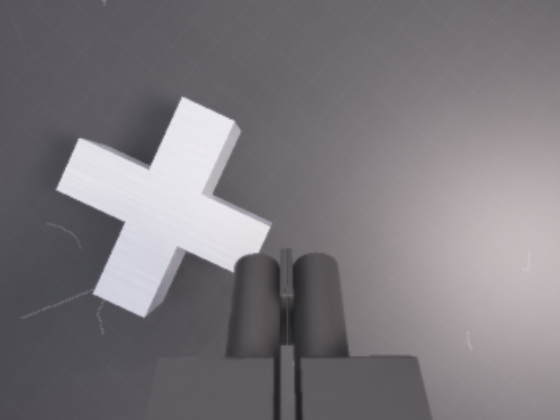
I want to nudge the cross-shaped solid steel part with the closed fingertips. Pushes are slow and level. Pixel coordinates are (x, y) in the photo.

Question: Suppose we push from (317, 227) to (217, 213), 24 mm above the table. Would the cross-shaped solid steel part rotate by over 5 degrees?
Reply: No.
